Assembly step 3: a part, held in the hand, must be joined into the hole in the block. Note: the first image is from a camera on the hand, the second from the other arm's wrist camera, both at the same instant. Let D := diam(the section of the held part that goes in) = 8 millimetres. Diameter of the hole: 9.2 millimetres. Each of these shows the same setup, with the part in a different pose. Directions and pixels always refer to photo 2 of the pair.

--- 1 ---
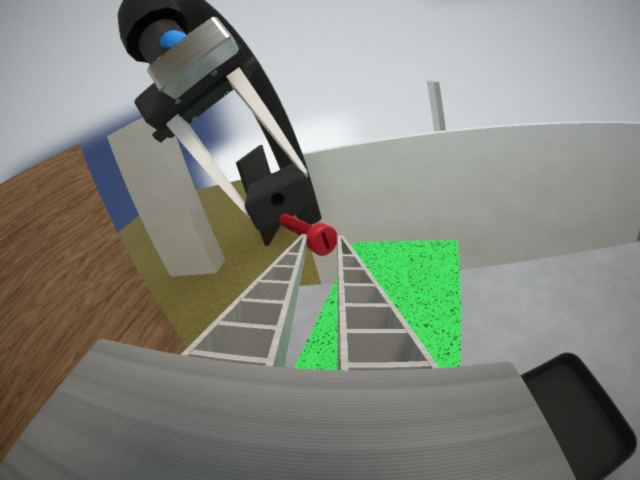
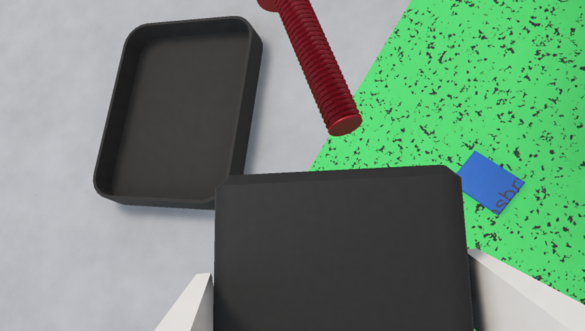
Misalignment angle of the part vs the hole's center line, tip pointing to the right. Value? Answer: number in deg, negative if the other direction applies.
+19
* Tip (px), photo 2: [346, 127]
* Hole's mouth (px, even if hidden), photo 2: [339, 176]
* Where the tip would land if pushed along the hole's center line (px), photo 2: [348, 185]
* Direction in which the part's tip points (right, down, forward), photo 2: [0.32, 0.87, -0.38]

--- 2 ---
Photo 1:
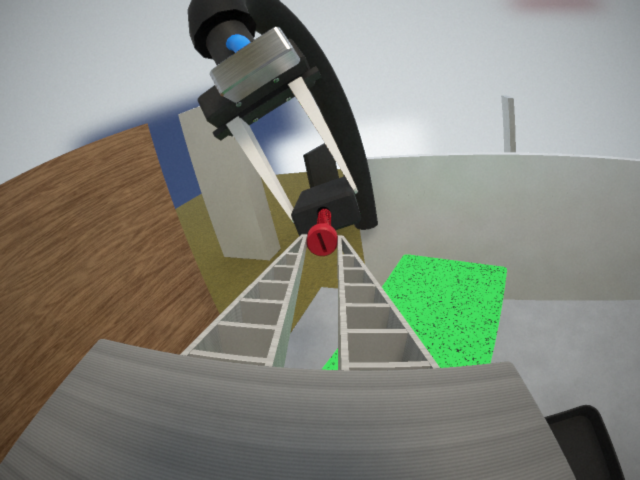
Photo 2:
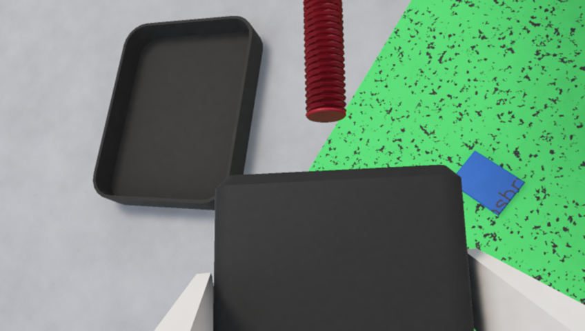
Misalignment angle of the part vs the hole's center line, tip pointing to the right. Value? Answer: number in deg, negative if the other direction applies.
0
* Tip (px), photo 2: [326, 116]
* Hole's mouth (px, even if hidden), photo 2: [339, 176]
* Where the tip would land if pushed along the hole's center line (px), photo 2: [327, 174]
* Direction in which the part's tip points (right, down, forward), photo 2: [0.01, 0.98, -0.21]

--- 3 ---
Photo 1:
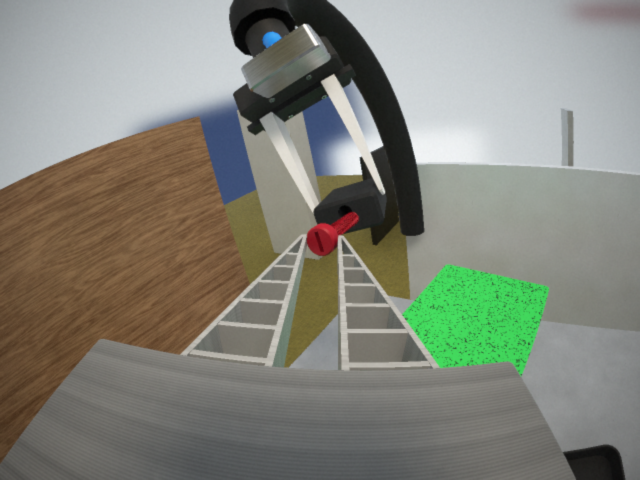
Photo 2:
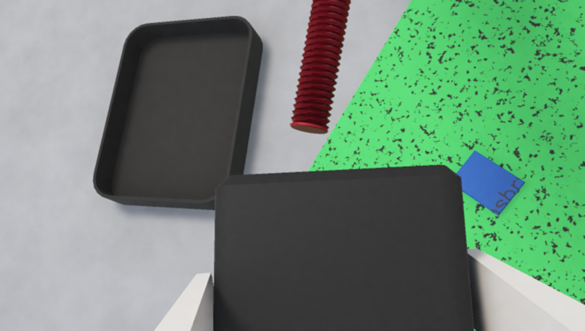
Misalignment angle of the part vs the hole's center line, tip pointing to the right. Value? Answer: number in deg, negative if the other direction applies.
-11
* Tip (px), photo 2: [308, 129]
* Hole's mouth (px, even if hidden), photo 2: [339, 176]
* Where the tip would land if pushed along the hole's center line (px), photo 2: [309, 180]
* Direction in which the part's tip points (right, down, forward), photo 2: [-0.18, 0.98, -0.09]

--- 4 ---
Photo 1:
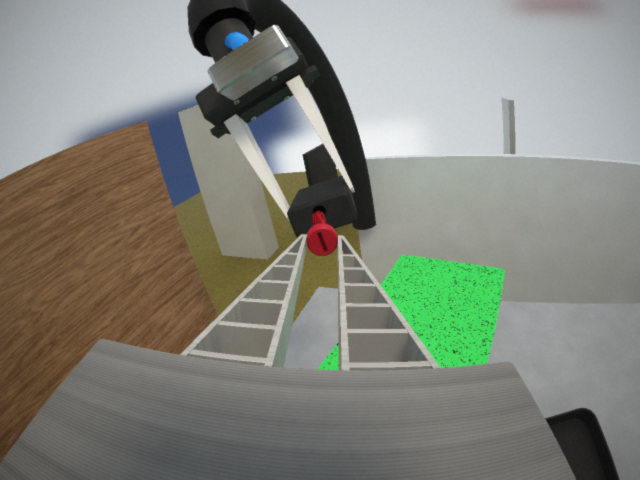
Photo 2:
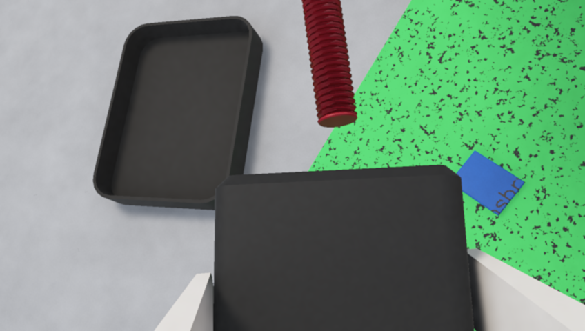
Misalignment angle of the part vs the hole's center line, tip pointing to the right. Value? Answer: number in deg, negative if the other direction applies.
+6
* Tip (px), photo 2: [337, 121]
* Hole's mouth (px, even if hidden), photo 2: [339, 176]
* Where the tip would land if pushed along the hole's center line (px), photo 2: [339, 176]
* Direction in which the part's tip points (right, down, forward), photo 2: [0.11, 0.97, -0.22]
